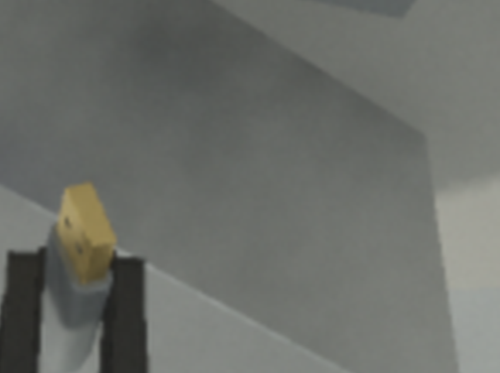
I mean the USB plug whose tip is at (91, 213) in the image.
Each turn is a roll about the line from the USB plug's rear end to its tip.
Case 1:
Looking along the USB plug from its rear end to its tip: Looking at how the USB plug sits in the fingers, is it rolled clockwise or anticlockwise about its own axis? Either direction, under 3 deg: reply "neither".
Clockwise
